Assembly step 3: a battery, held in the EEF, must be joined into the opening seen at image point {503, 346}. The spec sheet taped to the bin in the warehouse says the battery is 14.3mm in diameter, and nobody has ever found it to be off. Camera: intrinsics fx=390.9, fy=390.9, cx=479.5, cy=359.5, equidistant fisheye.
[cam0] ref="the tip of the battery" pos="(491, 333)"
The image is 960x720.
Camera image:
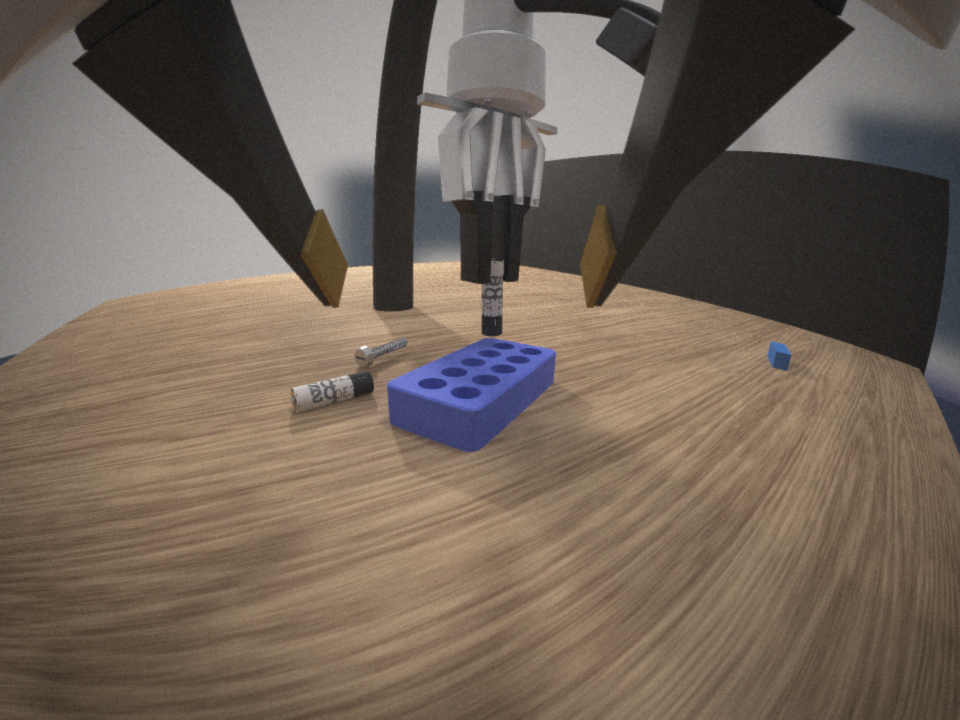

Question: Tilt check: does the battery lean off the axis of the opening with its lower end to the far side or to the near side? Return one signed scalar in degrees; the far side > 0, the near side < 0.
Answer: +2
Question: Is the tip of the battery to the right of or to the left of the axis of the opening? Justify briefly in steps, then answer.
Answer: Lower end at (491, 333), opening at (503, 346)
Gap along the axis ≈ 7.8 mm
Pushed straight in, it lands at (491, 344)
Its miss has a component of 12.3 px left
Scale that way ≈ 1.46 px/mm
Offset = 12.3 / 1.46 = 8.4 mm
Final answer: left
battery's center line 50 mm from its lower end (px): (492, 260)
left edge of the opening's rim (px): (492, 345)
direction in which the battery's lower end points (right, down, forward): [0.00, 0.94, 0.35]
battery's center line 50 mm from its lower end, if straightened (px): (494, 260)
